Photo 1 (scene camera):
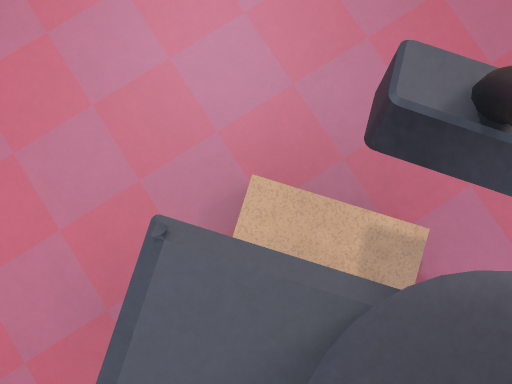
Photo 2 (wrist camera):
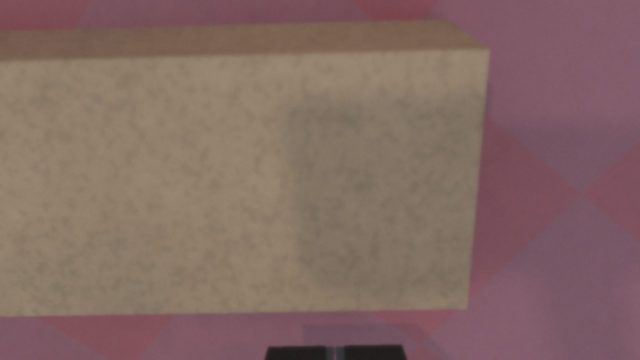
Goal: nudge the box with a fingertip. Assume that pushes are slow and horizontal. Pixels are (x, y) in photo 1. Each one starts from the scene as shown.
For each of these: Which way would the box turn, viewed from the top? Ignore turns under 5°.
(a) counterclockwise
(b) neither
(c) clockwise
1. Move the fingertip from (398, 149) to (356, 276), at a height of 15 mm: c
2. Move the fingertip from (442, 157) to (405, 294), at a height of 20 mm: c
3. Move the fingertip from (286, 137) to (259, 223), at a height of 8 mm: a
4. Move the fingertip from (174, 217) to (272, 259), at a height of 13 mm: a
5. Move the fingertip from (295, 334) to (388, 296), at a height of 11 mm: a
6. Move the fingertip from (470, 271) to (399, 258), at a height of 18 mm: b
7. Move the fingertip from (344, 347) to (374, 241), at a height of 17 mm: a
